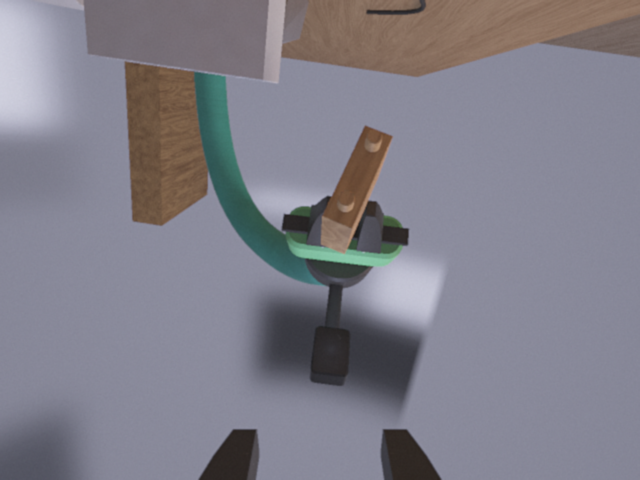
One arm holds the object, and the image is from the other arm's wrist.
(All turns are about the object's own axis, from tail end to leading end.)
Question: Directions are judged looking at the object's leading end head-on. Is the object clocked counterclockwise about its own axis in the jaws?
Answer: No
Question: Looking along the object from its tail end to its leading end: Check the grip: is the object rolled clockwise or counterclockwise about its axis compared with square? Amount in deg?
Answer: Counterclockwise, 17.0°
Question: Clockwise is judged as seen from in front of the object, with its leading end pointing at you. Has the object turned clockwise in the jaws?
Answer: Yes
